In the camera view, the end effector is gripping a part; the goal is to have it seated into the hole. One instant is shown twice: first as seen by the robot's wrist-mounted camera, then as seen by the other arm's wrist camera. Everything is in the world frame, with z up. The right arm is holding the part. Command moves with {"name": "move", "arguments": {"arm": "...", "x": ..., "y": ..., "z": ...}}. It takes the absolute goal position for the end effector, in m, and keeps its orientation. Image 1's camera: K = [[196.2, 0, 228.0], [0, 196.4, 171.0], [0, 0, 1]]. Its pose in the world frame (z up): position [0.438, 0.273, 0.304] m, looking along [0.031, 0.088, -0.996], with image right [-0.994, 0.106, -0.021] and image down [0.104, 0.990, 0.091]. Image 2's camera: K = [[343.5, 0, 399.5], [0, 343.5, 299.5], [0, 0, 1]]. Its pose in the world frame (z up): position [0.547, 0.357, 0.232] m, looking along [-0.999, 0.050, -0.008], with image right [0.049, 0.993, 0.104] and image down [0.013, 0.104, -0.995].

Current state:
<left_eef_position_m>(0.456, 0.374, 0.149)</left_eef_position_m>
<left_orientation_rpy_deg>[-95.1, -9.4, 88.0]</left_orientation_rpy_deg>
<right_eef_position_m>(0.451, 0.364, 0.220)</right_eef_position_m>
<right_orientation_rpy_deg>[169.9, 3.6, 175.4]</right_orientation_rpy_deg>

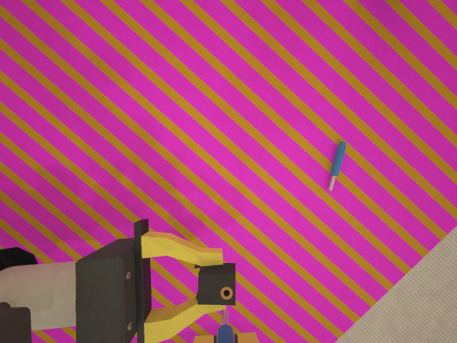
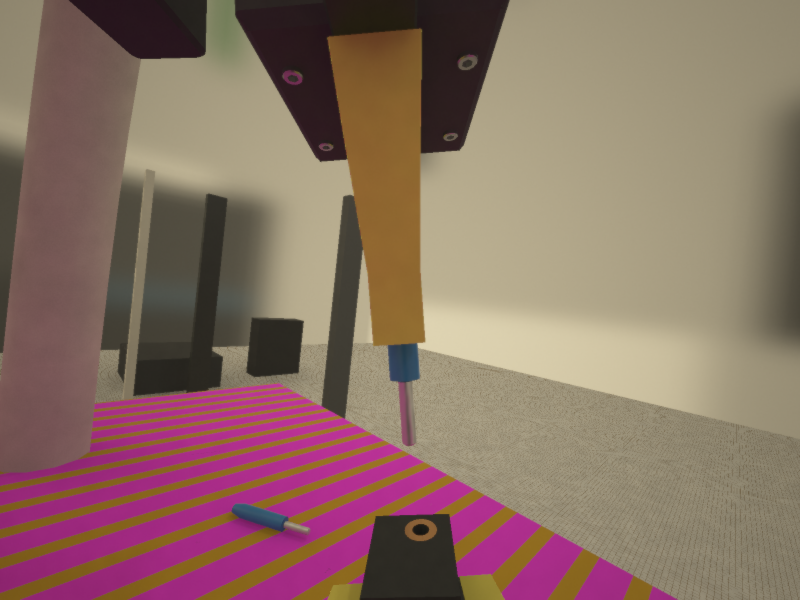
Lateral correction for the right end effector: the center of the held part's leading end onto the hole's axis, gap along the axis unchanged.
{"name": "move", "arguments": {"arm": "right", "x": 0.451, "y": 0.366, "z": 0.220}}
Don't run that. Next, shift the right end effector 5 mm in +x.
{"name": "move", "arguments": {"arm": "right", "x": 0.456, "y": 0.364, "z": 0.220}}
